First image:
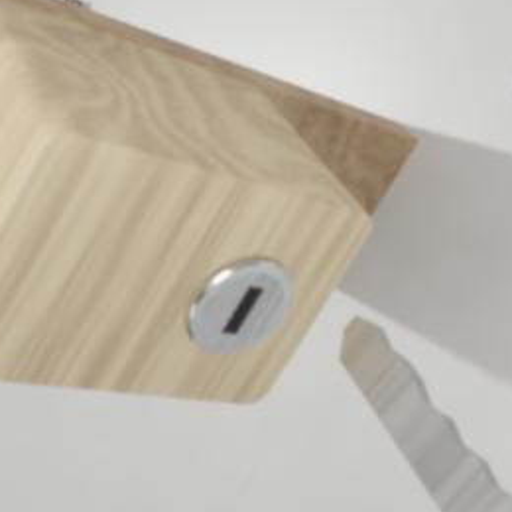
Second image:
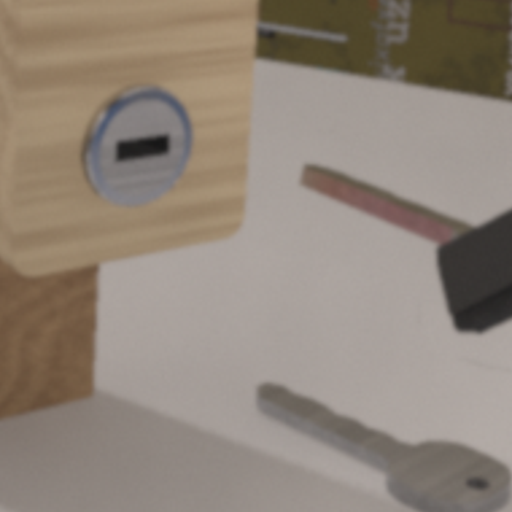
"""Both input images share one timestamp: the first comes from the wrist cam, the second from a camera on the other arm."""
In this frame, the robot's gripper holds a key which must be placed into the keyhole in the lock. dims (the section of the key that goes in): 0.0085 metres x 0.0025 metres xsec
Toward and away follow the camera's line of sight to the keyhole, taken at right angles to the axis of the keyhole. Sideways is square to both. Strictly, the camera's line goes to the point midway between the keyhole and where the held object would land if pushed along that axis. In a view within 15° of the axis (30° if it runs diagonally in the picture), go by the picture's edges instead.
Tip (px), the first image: (354, 325)
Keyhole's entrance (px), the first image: (242, 310)
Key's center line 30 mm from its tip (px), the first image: (479, 498)
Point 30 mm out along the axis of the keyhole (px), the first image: (333, 457)
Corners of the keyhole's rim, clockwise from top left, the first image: (249, 285), (264, 288), (236, 334), (220, 332)
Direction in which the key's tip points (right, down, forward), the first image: [-0.45, -0.41, 0.79]
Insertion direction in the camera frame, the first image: [-0.47, -0.42, 0.78]
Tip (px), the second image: (311, 173)
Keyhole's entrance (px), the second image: (142, 147)
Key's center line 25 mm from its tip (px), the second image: (432, 223)
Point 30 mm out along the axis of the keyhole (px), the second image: (264, 210)
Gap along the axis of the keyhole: 21 mm
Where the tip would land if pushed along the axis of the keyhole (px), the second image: (225, 133)
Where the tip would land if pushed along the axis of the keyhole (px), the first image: (287, 234)

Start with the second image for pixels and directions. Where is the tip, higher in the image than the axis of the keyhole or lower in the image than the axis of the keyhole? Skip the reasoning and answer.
Higher

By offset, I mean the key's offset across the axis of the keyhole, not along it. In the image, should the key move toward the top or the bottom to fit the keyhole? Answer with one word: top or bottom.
bottom

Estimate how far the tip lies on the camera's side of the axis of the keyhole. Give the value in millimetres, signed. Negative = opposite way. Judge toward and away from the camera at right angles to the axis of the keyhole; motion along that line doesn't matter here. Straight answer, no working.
-13

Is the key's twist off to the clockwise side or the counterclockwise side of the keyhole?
clockwise

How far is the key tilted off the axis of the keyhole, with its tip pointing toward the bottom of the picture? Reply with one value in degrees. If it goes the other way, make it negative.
1.5

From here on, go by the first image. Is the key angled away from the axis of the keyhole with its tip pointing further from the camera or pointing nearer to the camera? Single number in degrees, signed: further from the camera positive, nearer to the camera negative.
1.5

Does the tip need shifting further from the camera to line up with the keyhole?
Yes

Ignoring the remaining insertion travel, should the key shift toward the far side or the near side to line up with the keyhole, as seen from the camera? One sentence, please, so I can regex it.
It should shift toward the far side.
